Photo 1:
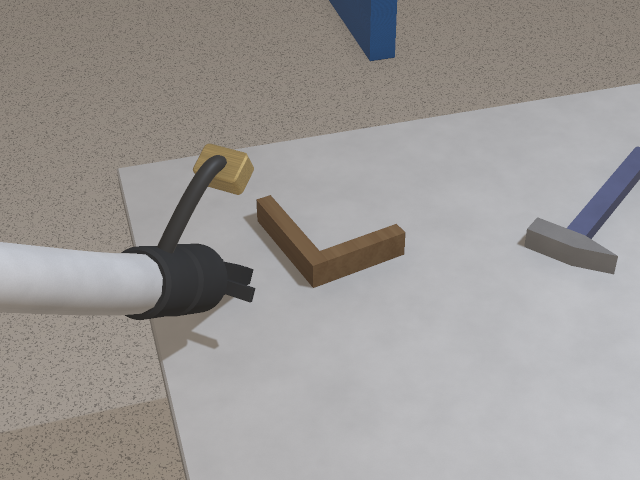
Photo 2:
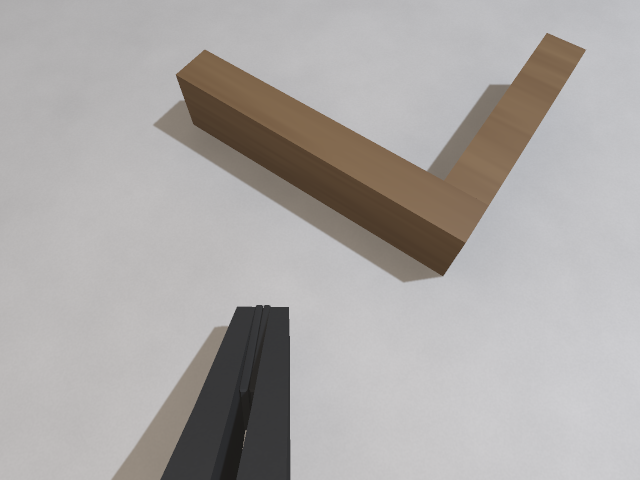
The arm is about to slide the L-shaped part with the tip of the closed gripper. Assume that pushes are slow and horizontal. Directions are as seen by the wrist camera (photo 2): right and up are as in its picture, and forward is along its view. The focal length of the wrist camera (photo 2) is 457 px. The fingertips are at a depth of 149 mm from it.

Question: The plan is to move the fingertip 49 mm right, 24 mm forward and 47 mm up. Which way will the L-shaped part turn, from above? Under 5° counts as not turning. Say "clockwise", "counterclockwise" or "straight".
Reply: counterclockwise

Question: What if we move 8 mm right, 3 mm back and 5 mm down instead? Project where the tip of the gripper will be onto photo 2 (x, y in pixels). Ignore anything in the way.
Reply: [287, 340]

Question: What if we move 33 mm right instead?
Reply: [365, 322]
